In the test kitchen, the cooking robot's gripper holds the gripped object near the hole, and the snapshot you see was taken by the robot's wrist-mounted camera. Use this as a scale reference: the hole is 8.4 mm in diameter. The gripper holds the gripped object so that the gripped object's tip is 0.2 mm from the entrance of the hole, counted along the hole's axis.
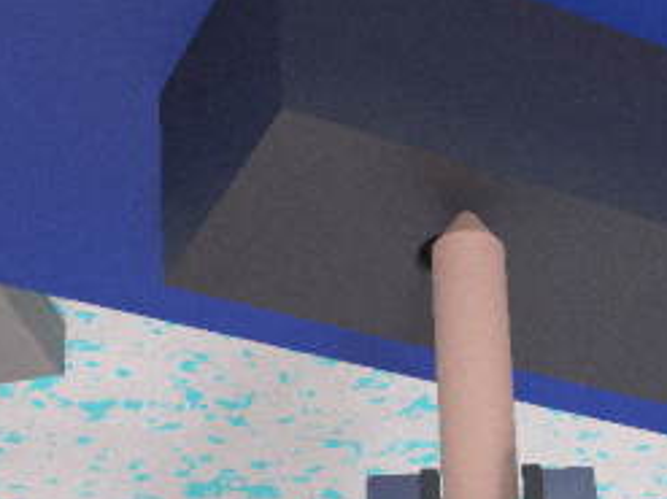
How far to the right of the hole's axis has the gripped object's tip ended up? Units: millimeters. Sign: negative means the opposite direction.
1.4

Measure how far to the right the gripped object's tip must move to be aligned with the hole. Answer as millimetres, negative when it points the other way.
-1.4

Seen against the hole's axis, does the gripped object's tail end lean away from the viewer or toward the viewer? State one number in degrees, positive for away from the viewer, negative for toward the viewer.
-0.8

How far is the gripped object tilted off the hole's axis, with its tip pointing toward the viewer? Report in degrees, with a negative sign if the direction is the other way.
-0.8

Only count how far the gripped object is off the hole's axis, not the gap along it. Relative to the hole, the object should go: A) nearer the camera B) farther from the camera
B

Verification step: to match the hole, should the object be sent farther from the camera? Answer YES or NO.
YES

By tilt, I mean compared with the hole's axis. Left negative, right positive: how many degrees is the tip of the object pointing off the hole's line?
2.1°

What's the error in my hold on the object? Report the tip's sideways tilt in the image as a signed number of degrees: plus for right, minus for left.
2.1°

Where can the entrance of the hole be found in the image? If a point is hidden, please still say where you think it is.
(457, 256)

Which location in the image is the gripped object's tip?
(466, 216)

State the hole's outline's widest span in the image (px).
76 px

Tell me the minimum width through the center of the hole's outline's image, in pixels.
44 px

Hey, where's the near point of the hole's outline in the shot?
(454, 234)

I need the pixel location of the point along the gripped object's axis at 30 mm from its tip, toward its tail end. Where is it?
(479, 461)

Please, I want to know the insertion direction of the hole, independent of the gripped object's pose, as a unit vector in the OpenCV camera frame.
[-0.12, -0.90, 0.42]

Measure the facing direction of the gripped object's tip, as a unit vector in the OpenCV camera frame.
[-0.08, -0.90, 0.43]

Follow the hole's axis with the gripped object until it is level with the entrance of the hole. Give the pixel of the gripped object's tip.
(466, 215)

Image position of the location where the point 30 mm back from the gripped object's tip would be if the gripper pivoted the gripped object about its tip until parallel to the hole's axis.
(490, 462)
